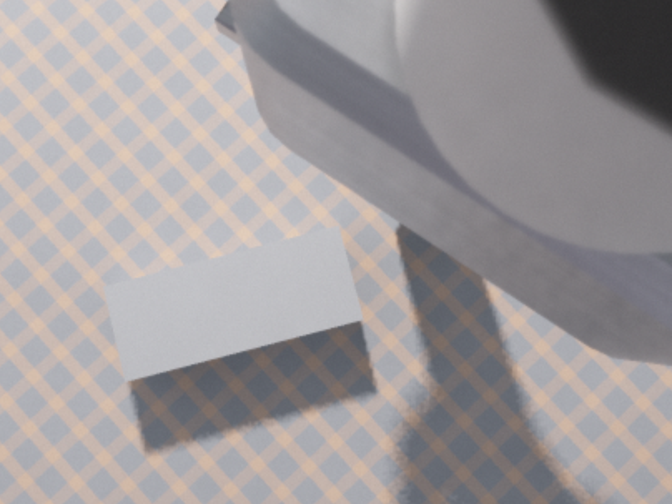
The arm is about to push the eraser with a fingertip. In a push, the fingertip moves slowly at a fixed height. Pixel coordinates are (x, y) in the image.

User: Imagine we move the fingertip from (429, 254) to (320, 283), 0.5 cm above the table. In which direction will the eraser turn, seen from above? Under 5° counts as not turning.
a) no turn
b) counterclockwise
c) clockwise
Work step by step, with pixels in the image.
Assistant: In the image, it goes mostly left.
The center of mass is at (235, 303).
The push's line passes through the center of mass.
Pushing left, through the center of mass, slides it with almost no turn.
Answer: a
